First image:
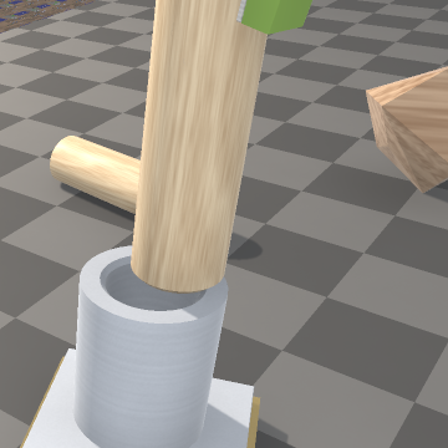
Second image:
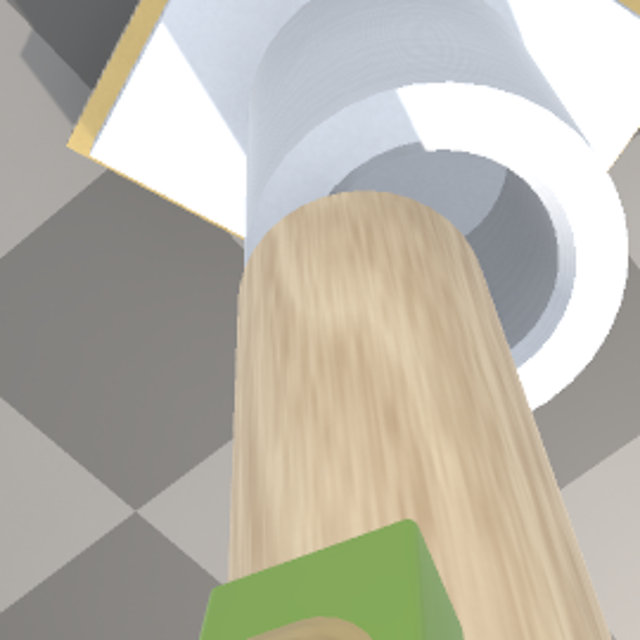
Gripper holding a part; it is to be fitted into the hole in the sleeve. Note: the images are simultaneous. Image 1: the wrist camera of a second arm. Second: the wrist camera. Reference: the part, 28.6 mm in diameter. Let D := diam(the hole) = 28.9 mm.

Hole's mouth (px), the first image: [152, 281]
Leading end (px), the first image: [176, 272]
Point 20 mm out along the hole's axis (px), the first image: [159, 224]
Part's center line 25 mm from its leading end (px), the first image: [186, 200]
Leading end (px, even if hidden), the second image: [362, 301]
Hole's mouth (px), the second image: [439, 274]
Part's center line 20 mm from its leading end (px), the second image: [375, 384]
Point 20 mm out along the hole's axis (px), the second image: [462, 354]
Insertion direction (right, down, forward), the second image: [-0.14, -0.52, 0.84]
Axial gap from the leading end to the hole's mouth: 0.2 mm
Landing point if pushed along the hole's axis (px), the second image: [362, 300]
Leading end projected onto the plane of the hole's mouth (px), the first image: [176, 272]
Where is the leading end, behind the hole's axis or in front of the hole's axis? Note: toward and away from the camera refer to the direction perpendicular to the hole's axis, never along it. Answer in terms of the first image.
Behind
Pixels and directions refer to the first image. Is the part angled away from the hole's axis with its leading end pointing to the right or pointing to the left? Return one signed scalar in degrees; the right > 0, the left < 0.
0.0
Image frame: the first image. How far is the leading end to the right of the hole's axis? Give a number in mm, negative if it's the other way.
6.8
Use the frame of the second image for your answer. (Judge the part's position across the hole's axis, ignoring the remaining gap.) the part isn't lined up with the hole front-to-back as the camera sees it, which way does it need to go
forward, toward the camera
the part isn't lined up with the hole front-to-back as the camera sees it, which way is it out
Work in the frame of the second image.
back, away from the camera
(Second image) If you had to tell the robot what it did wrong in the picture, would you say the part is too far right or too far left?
I'd say it's too far left.
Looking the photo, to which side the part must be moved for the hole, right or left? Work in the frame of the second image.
Right
